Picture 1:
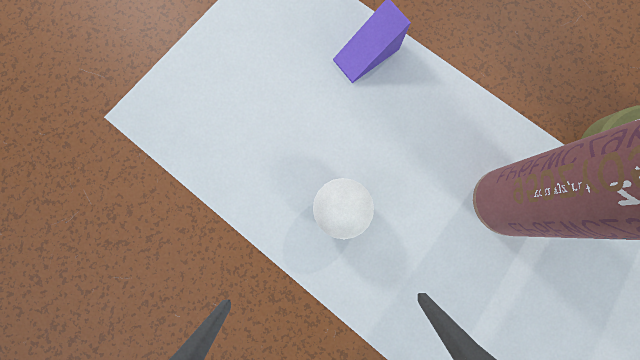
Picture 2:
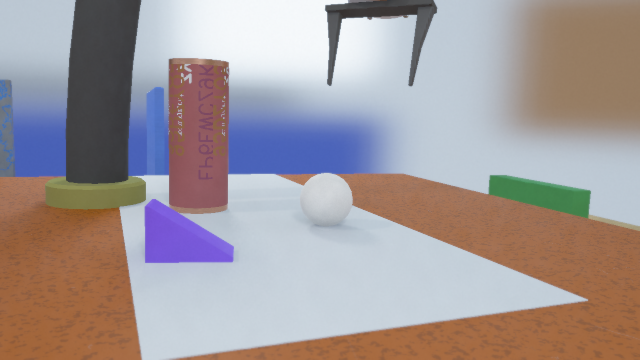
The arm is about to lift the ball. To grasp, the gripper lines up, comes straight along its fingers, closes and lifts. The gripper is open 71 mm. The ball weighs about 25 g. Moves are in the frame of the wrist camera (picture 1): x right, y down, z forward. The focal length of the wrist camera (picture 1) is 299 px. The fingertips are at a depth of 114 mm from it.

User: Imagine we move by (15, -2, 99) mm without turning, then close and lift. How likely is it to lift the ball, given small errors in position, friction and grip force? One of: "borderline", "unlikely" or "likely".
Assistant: unlikely

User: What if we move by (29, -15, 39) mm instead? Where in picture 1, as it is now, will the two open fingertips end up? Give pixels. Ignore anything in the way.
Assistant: (309, 243) and (449, 238)

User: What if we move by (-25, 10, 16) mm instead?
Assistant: (182, 311) and (346, 305)

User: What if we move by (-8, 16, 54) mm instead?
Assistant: (245, 292) and (372, 288)

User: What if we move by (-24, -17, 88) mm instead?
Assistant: (234, 224) and (340, 220)
